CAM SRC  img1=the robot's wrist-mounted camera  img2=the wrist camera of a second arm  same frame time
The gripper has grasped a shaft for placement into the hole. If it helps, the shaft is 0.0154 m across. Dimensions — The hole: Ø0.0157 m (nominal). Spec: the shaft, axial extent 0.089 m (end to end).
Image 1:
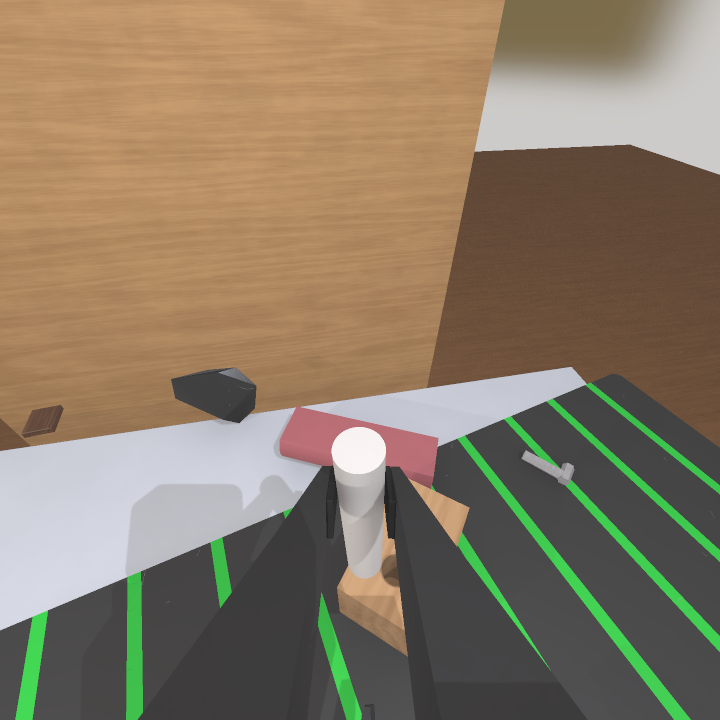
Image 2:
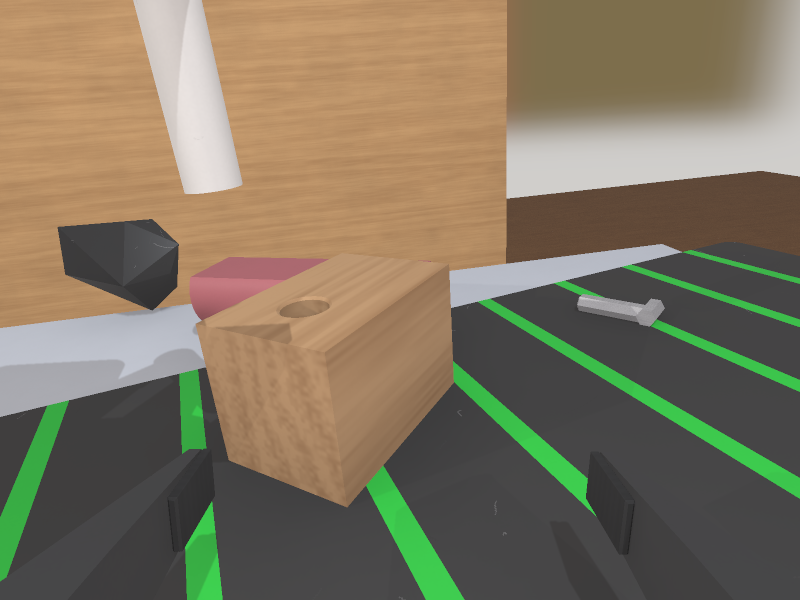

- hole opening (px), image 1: (396, 569)
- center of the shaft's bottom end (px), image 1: (364, 559)
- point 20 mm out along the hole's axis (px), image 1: (399, 556)
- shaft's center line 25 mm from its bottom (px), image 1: (363, 537)
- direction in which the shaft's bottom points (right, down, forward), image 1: [0.03, 0.73, 0.68]
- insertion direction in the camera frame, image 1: [-0.01, 0.73, 0.69]
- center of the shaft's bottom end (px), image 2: (214, 188)
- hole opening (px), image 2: (304, 306)
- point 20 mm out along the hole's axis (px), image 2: (294, 245)
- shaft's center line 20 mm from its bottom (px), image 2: (195, 110)
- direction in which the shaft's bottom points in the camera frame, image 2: [0.11, 0.92, 0.37]
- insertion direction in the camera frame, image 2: [0.07, 0.93, 0.37]
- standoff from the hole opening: 39.5 mm
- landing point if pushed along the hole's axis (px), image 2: (241, 319)
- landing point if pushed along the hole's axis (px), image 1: (363, 585)
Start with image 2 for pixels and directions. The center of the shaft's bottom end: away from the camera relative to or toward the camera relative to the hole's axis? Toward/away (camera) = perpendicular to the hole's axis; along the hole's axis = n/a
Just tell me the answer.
toward
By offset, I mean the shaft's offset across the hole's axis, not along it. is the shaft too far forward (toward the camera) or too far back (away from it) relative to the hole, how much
too far forward, 1.8 mm
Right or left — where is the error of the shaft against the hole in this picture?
Left
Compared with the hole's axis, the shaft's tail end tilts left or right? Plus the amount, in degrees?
2 deg left
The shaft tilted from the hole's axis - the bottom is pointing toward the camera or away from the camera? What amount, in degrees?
1 deg toward
